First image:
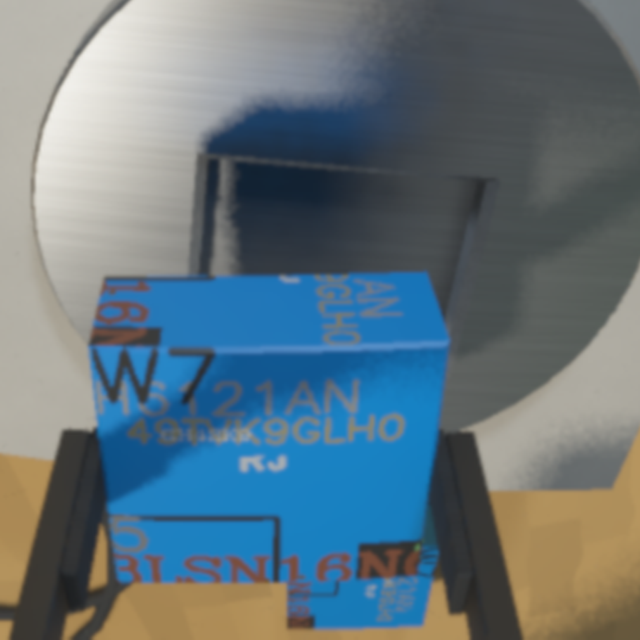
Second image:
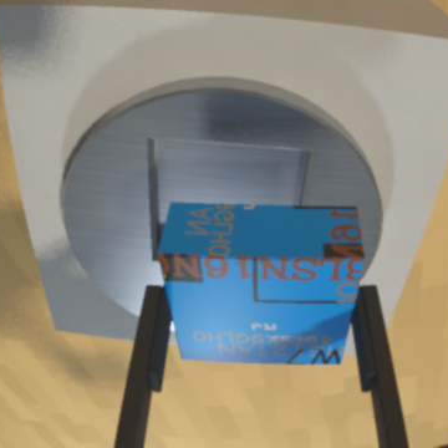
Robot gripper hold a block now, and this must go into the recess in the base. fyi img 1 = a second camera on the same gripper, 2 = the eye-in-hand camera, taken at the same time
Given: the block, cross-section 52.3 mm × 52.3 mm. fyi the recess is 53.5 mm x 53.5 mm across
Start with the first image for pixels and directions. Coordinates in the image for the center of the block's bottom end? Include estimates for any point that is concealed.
(265, 399)

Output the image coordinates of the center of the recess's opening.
(331, 291)

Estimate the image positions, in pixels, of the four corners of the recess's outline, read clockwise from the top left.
(206, 163), (488, 187), (435, 395), (190, 378)

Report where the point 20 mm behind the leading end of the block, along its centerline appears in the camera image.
(269, 476)

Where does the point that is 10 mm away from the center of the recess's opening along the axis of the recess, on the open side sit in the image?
(333, 322)

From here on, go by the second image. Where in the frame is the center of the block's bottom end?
(263, 265)

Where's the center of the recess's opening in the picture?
(227, 211)

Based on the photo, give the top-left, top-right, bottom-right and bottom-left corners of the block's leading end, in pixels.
(173, 202), (354, 206), (335, 313), (190, 309)

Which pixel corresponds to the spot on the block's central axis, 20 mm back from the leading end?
(260, 316)

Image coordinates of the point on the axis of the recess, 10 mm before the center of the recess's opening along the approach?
(225, 228)

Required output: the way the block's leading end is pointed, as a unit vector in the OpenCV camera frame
[0.04, -0.57, 0.82]

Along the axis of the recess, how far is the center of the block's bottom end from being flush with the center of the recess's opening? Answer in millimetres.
30 mm

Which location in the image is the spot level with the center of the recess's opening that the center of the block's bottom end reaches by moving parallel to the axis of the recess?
(262, 207)

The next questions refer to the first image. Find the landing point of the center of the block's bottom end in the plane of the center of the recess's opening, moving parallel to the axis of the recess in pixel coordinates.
(267, 297)

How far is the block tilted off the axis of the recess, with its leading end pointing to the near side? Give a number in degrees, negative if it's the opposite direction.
-4

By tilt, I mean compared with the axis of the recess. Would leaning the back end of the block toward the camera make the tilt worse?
Yes

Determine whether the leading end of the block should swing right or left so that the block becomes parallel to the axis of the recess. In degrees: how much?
Right, 2°

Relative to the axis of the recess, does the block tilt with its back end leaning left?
No

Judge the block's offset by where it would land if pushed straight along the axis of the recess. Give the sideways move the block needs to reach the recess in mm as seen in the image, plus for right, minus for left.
+13 mm

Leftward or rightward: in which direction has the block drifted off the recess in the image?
Leftward

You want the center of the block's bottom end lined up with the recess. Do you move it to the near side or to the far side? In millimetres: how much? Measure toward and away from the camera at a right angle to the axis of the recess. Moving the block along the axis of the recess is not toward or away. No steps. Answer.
Near side, 1 mm

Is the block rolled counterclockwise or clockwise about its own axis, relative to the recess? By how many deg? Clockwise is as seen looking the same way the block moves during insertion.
Counterclockwise, 5°

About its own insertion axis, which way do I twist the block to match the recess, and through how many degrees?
Clockwise, through 5 degrees.
